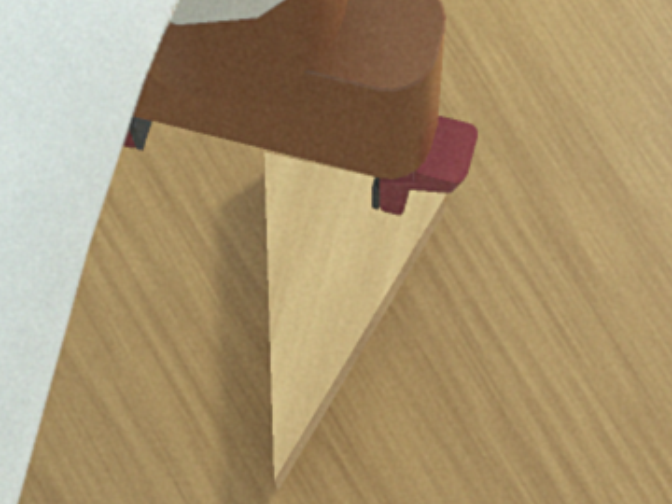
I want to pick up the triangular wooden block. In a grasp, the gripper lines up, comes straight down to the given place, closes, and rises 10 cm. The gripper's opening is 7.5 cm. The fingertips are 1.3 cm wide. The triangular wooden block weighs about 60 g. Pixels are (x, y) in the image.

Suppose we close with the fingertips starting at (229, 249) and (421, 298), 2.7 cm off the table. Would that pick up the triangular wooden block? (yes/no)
no
